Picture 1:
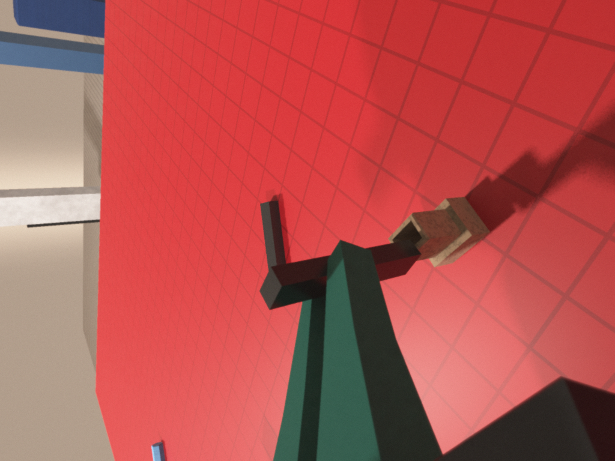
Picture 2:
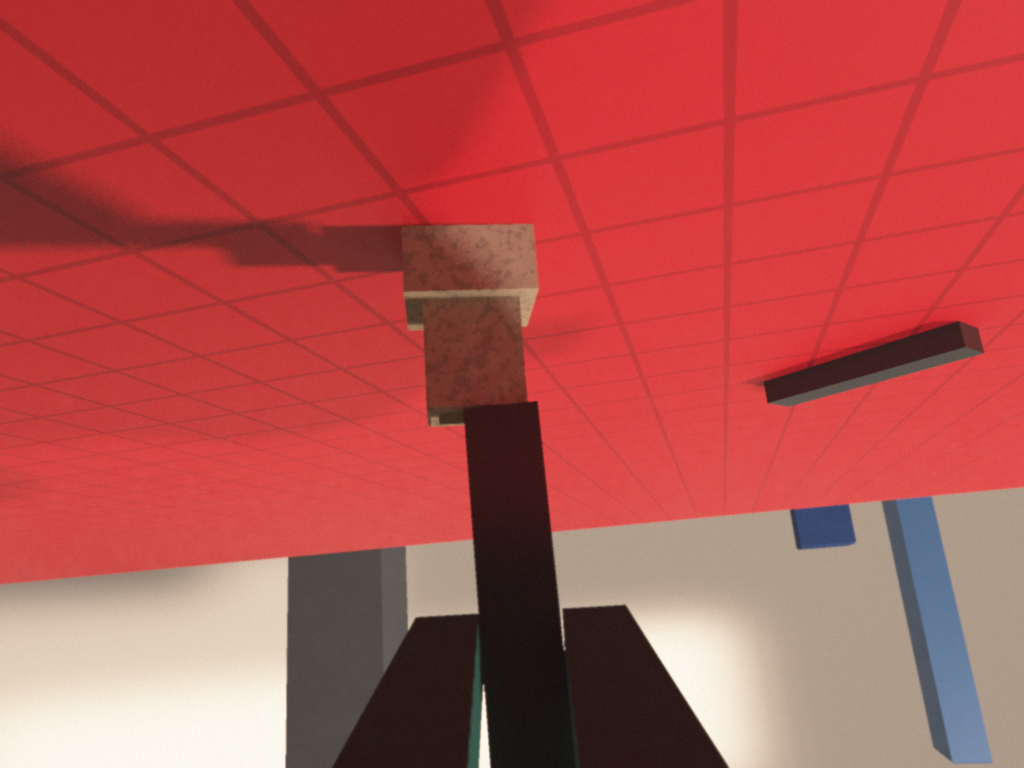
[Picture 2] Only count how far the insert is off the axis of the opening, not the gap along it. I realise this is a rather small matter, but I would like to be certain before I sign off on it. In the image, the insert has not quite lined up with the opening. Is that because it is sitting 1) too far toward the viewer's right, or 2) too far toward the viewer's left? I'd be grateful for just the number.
1
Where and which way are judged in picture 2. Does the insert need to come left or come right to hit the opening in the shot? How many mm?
Left, 2.9 mm
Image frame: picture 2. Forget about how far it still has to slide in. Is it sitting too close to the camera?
Yes
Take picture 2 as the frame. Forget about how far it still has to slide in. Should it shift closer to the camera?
No
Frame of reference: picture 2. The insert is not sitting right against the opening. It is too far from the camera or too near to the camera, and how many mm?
Too near to the camera, by 3.6 mm.
